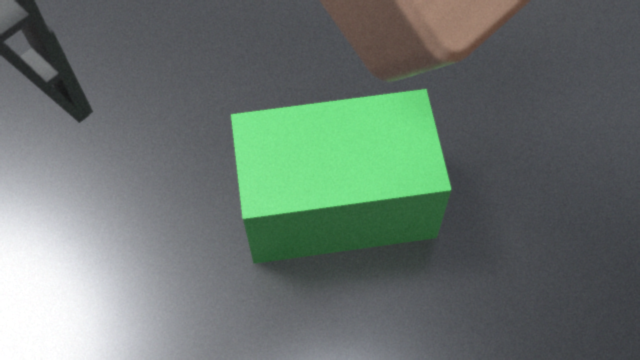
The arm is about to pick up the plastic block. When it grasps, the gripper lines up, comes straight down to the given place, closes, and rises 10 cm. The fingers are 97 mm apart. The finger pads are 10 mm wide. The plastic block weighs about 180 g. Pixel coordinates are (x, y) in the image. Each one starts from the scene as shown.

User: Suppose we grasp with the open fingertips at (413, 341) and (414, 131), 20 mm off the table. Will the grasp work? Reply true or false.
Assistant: false

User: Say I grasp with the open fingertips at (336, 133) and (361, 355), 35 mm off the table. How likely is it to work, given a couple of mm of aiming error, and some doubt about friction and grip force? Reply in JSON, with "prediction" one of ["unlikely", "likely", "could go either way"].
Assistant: {"prediction": "unlikely"}

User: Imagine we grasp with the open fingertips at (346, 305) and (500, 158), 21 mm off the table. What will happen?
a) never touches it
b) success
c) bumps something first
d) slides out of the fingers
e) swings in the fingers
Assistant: d

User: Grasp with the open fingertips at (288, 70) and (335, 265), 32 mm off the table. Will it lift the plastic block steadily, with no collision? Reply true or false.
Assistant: true

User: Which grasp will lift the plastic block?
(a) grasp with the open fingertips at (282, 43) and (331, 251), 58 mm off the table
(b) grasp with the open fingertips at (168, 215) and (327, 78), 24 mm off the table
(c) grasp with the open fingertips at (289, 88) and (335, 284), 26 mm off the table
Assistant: (c)

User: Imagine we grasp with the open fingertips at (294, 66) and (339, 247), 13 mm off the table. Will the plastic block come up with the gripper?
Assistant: Yes.

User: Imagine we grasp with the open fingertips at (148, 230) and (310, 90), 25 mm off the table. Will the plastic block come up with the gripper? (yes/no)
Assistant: no

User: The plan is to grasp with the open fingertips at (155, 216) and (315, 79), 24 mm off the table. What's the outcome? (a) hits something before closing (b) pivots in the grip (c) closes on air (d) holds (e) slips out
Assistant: e

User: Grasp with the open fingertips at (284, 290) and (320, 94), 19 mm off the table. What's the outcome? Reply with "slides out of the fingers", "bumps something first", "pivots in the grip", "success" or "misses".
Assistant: success

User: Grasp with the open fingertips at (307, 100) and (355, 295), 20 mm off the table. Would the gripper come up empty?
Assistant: No

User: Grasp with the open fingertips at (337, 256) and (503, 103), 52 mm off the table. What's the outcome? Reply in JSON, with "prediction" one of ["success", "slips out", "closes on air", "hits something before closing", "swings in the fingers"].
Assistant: {"prediction": "closes on air"}

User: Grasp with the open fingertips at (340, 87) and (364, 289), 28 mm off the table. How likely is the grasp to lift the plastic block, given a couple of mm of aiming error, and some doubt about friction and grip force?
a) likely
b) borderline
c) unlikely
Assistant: a
